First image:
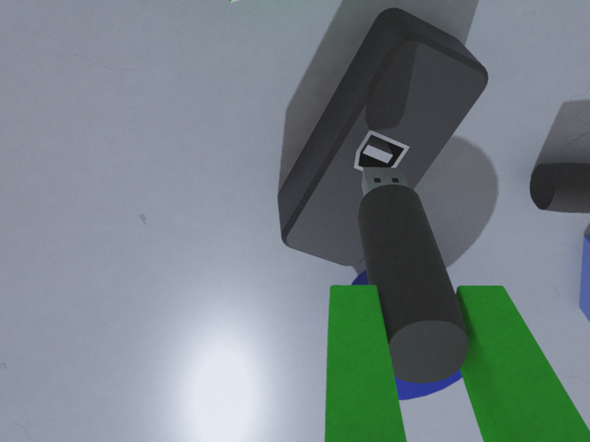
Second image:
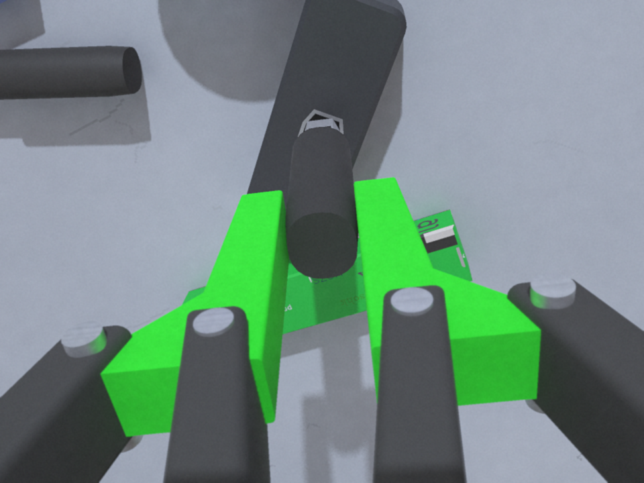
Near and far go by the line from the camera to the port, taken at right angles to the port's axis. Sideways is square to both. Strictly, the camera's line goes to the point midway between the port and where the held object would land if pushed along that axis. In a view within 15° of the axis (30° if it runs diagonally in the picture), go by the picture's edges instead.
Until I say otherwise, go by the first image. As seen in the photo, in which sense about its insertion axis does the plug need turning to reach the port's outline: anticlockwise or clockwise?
clockwise
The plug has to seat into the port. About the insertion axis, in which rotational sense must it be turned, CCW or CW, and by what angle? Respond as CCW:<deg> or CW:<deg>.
CW:25.8
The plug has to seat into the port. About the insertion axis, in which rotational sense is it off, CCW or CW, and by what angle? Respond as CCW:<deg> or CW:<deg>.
CCW:25.8
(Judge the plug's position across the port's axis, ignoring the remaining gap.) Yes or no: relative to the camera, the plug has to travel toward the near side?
Yes
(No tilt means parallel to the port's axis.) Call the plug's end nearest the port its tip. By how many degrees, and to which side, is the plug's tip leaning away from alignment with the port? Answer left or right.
2.8 degrees, right
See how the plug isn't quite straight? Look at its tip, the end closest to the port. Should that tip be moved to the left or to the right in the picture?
Left
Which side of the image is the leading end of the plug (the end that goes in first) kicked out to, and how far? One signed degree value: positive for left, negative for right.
-2.8°
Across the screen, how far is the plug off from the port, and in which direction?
1.6 mm to the left
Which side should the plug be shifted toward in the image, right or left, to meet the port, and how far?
Right, 1.6 mm
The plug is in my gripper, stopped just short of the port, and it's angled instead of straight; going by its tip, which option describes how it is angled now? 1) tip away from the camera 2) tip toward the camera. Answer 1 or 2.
1
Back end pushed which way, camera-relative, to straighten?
Away from the camera.
